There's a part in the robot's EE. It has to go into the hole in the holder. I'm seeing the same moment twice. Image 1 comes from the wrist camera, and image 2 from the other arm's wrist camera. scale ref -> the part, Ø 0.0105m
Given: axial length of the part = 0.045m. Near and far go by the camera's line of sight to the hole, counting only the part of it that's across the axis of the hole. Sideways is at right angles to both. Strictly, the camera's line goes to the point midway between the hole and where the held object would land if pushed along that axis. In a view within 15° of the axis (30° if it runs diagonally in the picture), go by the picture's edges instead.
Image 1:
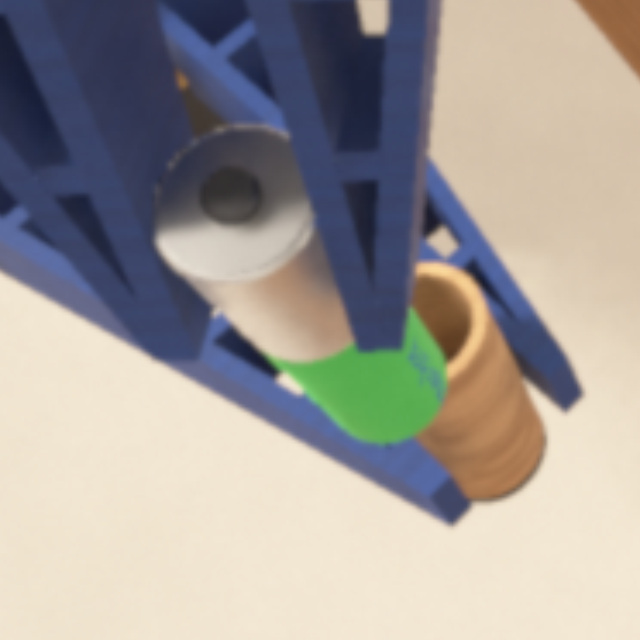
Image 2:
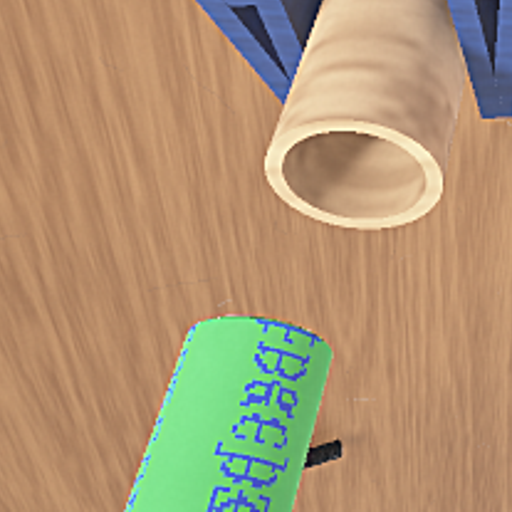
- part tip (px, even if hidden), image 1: (388, 384)
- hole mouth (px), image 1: (416, 325)
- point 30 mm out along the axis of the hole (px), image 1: (321, 164)
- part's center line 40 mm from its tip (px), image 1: (253, 223)
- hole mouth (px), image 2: (354, 176)
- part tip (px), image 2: (262, 340)
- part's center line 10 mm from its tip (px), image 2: (218, 484)
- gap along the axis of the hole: 9 mm
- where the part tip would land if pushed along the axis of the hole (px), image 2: (295, 237)
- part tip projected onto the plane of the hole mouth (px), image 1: (415, 423)

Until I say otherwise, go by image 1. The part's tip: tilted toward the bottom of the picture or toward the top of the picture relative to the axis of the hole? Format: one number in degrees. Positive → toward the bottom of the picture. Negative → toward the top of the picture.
-8

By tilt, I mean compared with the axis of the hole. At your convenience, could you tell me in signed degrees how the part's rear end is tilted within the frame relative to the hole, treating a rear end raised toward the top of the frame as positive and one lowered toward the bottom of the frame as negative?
-8°

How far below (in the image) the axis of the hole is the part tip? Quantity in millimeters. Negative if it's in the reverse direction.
10

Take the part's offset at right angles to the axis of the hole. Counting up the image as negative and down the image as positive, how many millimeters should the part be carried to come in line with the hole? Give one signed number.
-10 mm

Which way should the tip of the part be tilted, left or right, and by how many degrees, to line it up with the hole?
Right, 4 degrees

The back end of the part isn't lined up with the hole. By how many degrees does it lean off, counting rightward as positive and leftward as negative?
+4°
